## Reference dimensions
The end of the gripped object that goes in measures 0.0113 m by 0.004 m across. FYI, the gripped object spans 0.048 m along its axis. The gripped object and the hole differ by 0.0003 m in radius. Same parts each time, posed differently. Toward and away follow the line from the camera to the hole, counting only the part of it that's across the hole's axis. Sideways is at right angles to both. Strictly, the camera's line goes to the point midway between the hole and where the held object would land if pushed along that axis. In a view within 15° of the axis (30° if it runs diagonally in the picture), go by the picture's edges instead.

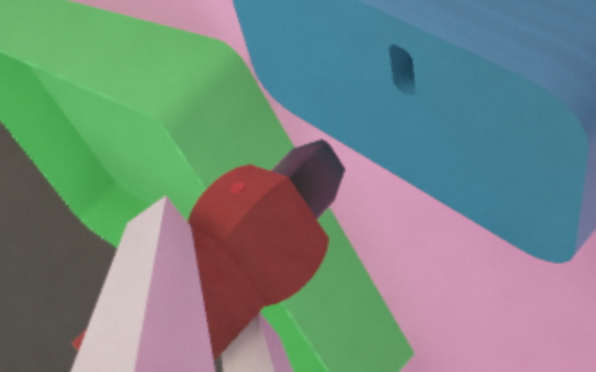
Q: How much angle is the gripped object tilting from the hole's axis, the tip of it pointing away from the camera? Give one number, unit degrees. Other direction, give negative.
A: 0.0

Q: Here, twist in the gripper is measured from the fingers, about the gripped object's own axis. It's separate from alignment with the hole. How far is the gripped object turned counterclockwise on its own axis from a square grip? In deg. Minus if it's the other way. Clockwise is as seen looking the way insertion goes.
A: -11.4

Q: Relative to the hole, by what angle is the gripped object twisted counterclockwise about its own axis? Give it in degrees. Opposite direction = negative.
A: +25.9

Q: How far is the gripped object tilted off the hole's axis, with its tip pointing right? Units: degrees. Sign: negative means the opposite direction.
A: 0.0

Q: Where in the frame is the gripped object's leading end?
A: (332,154)

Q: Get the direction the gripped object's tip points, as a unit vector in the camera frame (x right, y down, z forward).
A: [0.70, -0.65, 0.27]

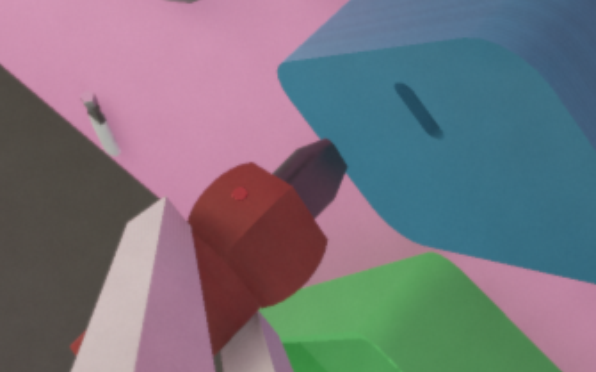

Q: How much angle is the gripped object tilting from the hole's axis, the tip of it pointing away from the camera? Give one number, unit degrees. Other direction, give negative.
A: -5.0

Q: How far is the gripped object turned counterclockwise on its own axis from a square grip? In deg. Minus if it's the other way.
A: -21.7

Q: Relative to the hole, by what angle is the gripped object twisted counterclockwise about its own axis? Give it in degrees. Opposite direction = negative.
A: -22.9

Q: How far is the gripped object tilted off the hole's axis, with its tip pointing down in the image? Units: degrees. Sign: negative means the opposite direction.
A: -1.2

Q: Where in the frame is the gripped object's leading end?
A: (336,153)

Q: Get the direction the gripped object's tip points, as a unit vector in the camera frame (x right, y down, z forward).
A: [0.71, -0.68, 0.17]

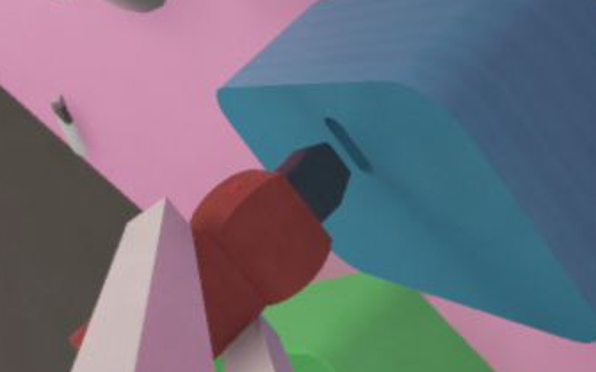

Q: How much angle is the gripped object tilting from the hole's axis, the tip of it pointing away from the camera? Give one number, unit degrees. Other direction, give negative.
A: 0.0

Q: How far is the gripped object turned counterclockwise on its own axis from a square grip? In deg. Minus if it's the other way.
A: 0.0

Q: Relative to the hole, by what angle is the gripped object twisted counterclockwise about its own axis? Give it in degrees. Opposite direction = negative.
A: 0.0

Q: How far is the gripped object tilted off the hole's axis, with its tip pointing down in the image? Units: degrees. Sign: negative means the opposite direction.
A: 0.0

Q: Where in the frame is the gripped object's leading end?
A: (337,158)

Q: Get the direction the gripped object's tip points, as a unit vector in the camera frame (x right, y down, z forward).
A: [0.73, -0.64, 0.25]
